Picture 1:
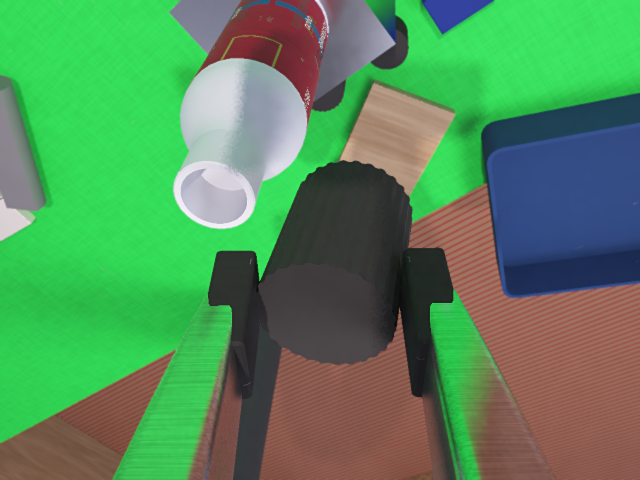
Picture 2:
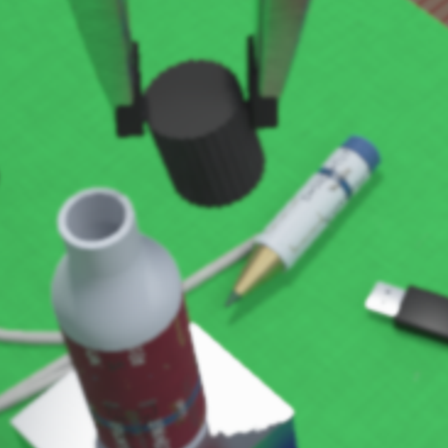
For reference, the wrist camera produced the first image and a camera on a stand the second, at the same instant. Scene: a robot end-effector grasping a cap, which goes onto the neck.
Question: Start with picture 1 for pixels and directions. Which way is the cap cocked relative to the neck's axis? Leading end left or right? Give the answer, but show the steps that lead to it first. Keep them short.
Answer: Leading end at (353, 211)
30 mm back along its center line: (324, 314)
If it were straight, that would be at (343, 316)
The difference has a component of 18.6 px left
At about 5.76 px/mm, that's 18.6 / 5.76 = 3.2 mm
Its back end leans asin(3.2 / 30) = 6° that way, so its leading end points right
=> Right

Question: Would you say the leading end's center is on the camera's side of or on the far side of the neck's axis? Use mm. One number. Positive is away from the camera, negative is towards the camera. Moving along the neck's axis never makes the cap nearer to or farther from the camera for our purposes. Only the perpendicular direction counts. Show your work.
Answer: Picture 1: leading end at (353, 211), neck at (213, 197)
Picture 2: leading end at (218, 169), neck at (95, 217)
Let g be the gap along the axis, d the offset away from picture 1's camera, and s the offset to the right in picture 1
s ≈ 30.5 mm
In picture 1 it looks -8.3 mm out along the axis: 0.63 g + 0.77 d - 0.14 s = -8.3
In picture 2 it looks 3.4 mm out along the axis: 0.59 g - 0.73 d - 0.35 s = 3.4
Solving: g = 8.6 mm, d = -12.3 mm
=> -12.3
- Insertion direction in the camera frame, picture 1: [0.10, -0.64, 0.76]
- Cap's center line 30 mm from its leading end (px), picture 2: (192, 99)
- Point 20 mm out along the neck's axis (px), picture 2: (82, 171)
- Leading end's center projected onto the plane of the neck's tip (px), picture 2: (222, 188)
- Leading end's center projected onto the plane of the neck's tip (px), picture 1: (355, 187)
